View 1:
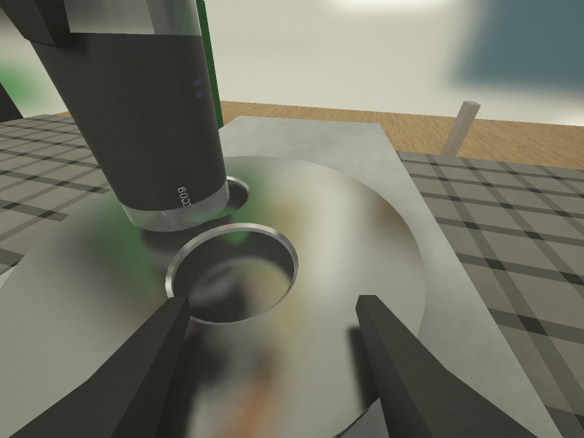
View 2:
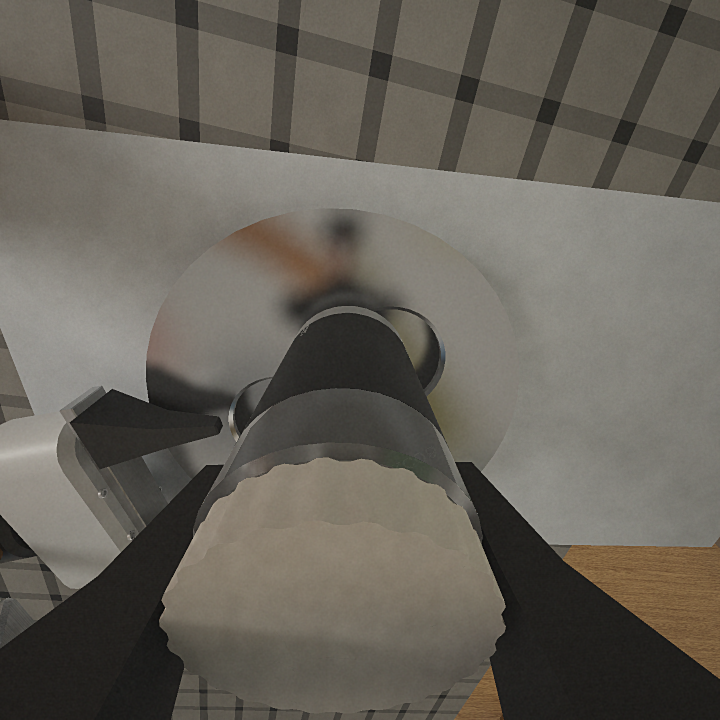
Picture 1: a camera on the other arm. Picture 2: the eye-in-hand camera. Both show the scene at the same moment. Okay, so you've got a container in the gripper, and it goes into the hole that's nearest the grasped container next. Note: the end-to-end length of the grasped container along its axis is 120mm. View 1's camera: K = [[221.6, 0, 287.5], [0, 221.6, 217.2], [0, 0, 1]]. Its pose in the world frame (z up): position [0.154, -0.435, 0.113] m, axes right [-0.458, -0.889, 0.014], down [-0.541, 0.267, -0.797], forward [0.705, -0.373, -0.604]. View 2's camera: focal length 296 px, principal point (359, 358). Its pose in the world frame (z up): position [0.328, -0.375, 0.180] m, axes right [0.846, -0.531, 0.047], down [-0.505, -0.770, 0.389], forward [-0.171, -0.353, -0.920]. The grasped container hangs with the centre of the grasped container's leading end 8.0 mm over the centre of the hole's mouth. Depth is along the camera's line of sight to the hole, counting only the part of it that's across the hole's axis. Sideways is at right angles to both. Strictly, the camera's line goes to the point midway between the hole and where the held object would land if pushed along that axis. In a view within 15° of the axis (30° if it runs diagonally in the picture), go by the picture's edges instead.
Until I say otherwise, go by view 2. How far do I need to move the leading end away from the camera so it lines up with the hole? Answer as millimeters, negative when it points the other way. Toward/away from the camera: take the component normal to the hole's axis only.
9.9
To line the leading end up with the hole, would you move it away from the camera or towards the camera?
away
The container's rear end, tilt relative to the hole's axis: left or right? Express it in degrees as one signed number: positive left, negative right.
2
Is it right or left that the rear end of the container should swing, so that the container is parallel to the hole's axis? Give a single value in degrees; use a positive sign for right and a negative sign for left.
2
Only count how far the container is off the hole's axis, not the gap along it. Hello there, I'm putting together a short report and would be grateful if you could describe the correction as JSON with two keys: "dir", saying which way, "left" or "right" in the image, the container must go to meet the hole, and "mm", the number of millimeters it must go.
{"dir": "right", "mm": 21.7}
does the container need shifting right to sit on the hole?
yes
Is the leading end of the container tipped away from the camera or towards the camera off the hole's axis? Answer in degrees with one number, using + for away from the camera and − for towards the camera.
0
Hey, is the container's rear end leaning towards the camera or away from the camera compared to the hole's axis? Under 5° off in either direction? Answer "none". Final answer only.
none
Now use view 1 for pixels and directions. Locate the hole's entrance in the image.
(206, 195)
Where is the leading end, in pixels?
(182, 202)
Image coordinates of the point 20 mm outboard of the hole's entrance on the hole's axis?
(200, 170)
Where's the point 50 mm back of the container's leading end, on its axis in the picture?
(155, 123)
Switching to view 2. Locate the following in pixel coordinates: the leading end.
(348, 360)
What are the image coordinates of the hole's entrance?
(388, 363)
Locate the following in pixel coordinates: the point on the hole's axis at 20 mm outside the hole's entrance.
(393, 379)
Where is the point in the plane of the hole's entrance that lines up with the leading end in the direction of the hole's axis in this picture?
(348, 355)
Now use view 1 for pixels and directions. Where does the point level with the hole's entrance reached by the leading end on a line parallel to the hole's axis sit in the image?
(185, 212)
